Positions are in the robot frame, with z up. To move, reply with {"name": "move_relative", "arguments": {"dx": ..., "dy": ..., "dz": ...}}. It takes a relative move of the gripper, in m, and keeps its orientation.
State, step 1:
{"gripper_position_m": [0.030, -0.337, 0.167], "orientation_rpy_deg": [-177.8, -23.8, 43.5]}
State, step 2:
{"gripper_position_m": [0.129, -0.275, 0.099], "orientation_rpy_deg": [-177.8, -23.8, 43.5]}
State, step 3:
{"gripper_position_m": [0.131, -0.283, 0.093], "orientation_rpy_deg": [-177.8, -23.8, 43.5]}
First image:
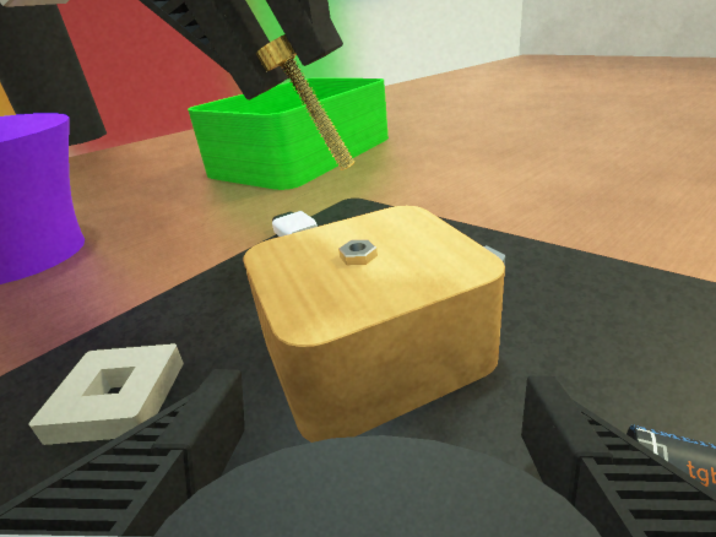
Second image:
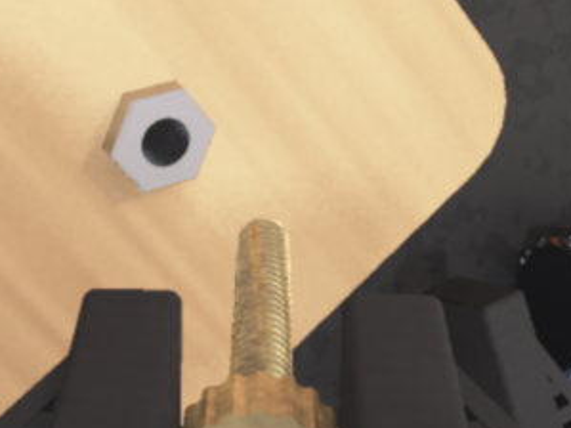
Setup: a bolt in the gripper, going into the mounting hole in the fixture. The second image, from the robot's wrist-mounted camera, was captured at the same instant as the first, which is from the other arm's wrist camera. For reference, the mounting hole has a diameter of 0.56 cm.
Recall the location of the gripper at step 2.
[0.129, -0.275, 0.099]
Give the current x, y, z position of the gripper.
[0.131, -0.283, 0.093]
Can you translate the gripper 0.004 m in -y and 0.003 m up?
{"name": "move_relative", "arguments": {"dx": 0.000, "dy": -0.004, "dz": 0.003}}
